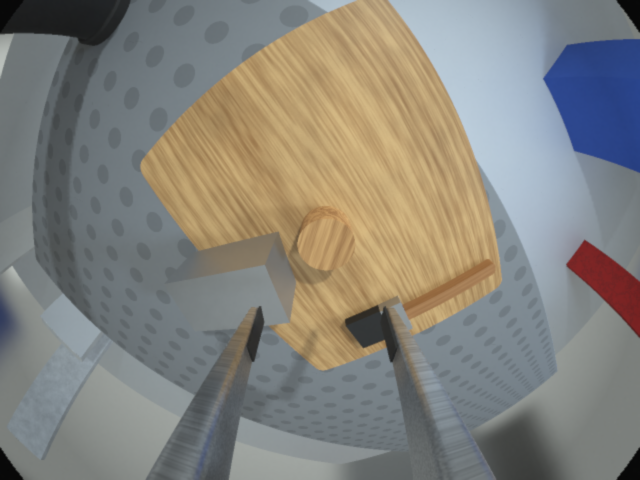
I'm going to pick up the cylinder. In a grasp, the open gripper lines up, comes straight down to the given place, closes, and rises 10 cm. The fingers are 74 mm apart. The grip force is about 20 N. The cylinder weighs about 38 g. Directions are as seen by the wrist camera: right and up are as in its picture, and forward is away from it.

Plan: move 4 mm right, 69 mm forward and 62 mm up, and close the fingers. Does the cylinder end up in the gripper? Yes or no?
Yes

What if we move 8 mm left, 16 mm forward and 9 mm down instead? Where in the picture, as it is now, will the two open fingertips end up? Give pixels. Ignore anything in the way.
(257, 318) and (363, 319)

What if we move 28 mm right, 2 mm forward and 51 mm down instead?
(308, 382) and (412, 376)
